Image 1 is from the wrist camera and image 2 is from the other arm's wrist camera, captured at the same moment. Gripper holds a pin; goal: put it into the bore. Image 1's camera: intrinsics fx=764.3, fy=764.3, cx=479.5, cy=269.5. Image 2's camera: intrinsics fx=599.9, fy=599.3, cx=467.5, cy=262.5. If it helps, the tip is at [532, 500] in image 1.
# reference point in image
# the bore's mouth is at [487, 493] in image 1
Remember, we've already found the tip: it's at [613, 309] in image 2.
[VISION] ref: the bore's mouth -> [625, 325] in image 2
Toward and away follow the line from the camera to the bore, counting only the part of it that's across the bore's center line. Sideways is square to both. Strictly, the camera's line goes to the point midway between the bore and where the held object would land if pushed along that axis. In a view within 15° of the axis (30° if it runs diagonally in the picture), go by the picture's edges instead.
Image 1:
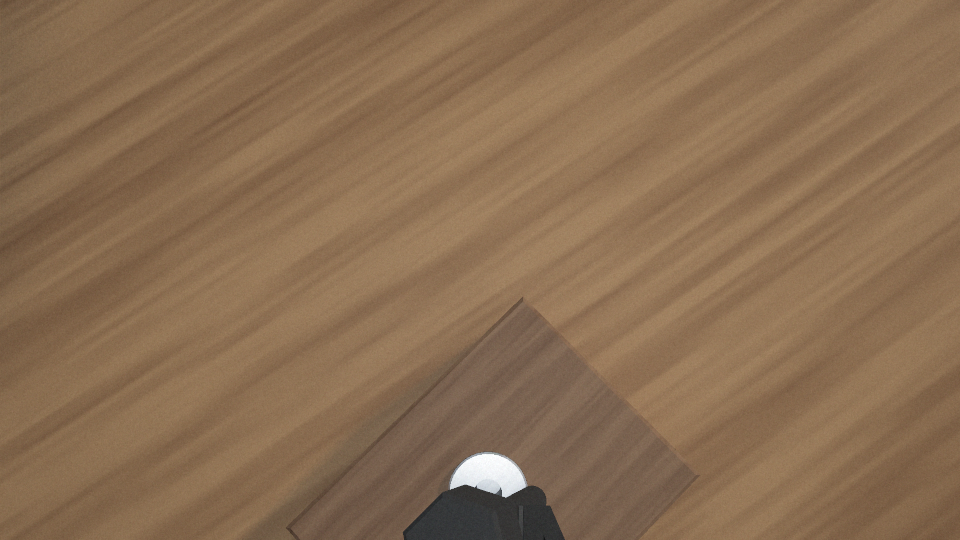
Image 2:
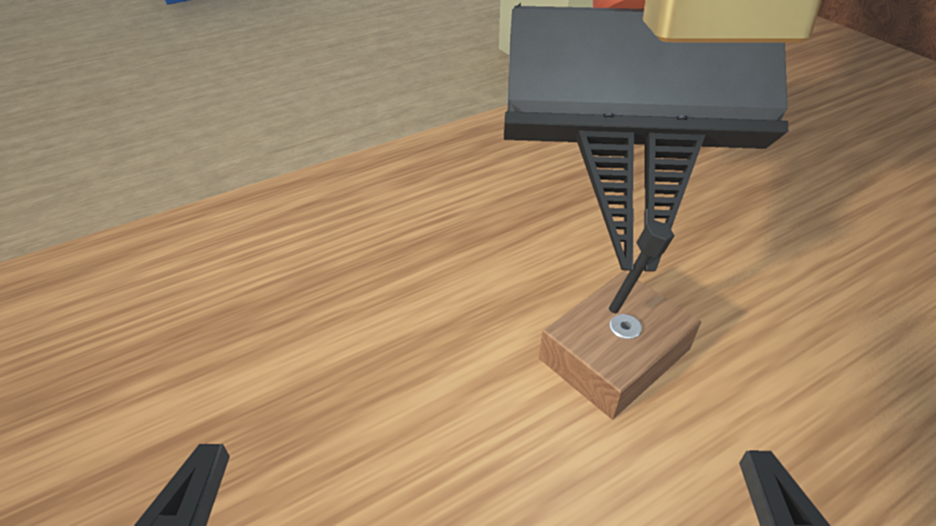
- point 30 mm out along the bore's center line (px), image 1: [486, 515]
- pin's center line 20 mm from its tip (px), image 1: [512, 513]
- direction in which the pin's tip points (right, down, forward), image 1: [0.23, 0.18, 0.96]
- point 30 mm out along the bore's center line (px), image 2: [637, 285]
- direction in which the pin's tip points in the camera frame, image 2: [-0.20, 0.69, 0.70]
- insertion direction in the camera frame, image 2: [0.00, 0.72, 0.69]
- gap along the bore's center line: 1.21 cm
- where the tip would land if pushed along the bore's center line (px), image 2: [609, 325]
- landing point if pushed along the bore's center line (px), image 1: [529, 492]
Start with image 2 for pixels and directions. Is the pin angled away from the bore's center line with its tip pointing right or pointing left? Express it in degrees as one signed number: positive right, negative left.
-11.7
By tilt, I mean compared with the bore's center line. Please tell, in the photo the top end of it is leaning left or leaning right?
right
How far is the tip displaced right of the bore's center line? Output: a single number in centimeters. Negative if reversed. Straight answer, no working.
-0.78
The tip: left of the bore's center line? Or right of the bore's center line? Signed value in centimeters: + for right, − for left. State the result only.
-0.78
